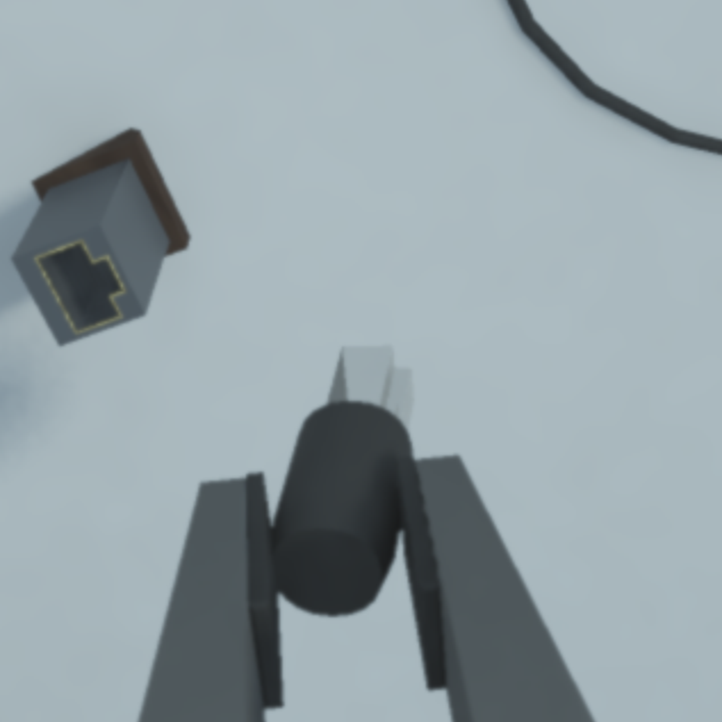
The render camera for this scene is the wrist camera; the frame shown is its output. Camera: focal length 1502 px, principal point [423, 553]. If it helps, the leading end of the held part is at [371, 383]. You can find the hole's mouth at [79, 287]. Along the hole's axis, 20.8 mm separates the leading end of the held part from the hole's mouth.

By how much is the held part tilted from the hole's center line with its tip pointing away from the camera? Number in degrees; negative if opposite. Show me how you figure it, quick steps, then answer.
If it were straight, the held part would be seen about 26° from end-on
It's seen about 33° from end-on
Its rear end leans 33 - 26 = 7° away from the camera, so its tip points towards the camera
So: -7
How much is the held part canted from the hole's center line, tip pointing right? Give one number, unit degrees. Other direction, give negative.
5
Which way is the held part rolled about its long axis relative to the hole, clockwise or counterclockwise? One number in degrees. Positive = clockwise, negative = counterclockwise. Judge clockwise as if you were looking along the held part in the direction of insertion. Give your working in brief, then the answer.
Across its tip, its midline runs from [338, 383] to [404, 383]
Matched to the hole, that would run from [340, 391] to [402, 374]
So it's rolled about 17° clockwise
So: 17
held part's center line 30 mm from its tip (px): [338, 520]
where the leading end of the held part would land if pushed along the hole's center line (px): [372, 317]
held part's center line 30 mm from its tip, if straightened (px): [369, 500]
